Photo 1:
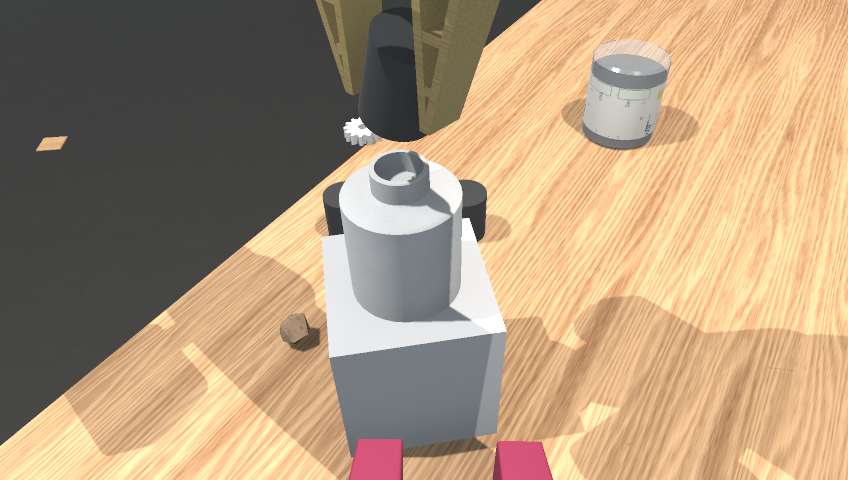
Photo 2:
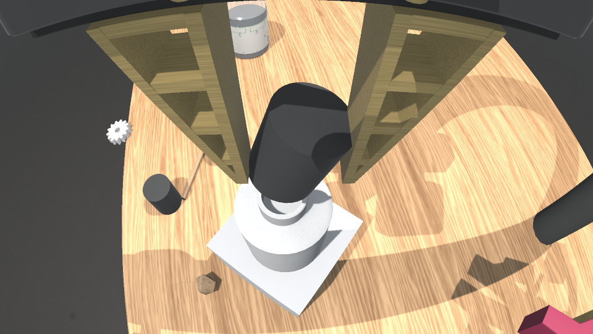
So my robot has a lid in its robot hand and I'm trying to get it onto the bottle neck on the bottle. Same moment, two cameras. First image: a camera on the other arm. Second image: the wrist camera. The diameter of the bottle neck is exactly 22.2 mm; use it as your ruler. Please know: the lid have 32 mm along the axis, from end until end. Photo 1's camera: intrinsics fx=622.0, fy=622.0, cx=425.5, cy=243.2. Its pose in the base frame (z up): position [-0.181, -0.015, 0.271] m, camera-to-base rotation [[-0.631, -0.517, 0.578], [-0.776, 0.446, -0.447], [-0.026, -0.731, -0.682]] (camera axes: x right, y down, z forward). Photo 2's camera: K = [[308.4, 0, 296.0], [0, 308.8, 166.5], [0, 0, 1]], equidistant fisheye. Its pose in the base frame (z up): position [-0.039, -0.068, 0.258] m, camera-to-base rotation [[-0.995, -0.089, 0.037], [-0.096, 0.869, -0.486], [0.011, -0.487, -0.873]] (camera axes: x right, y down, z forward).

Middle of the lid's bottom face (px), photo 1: [397, 113]
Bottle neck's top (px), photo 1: [398, 166]
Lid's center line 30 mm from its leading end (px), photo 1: [412, 41]
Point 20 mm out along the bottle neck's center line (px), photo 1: [395, 118]
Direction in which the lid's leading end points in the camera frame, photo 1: [-0.19, 0.55, 0.81]
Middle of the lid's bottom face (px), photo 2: [282, 169]
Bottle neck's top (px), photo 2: [282, 194]
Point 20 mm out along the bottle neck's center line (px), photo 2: [280, 172]
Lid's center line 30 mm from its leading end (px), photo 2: [312, 121]
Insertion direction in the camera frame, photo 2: [-0.01, 0.49, 0.87]
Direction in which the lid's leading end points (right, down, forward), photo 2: [-0.32, 0.47, 0.83]
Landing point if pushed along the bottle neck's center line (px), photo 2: [284, 194]
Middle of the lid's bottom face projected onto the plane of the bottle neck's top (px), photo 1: [400, 167]
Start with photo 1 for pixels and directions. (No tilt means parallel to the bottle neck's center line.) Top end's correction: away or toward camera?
away
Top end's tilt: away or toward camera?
toward
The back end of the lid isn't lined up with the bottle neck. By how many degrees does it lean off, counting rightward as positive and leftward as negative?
+12°
